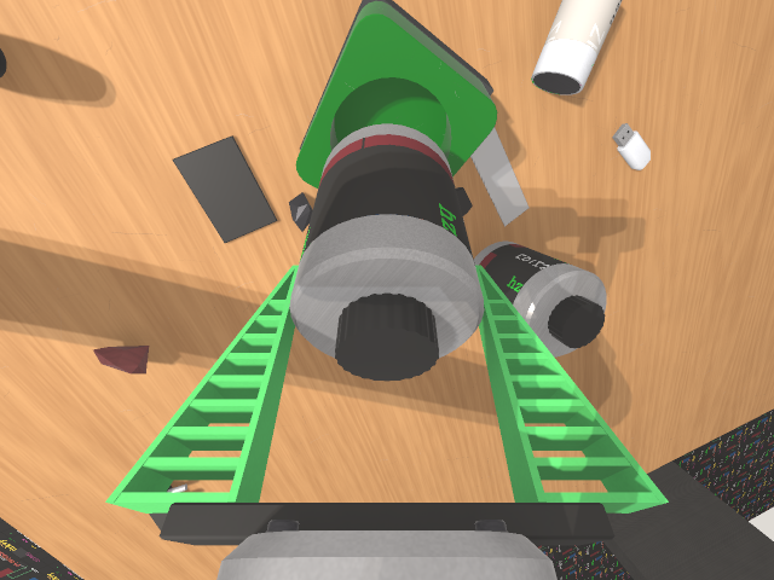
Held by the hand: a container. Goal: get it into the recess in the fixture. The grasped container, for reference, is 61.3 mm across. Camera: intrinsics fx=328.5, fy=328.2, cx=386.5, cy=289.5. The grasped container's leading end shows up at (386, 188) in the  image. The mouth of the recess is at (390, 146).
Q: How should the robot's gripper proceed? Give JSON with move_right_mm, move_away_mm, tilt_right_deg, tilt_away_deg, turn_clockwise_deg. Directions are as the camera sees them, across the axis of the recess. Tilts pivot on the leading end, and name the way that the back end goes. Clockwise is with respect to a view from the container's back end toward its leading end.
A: {"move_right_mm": 2.0, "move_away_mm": -7.5, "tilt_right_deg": 0, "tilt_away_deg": 0, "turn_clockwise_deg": 0}
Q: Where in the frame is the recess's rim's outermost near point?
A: (390, 77)
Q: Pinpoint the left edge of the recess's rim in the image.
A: (330, 147)
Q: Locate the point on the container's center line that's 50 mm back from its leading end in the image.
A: (386, 260)
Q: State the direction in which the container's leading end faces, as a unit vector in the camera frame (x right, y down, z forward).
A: [0.00, -0.75, 0.66]
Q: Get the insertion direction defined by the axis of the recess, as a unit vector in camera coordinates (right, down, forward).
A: [0.00, -0.75, 0.66]
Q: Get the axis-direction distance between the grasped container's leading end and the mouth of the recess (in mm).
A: 28 mm
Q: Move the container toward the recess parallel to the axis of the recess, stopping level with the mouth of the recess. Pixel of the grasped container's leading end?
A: (386, 160)
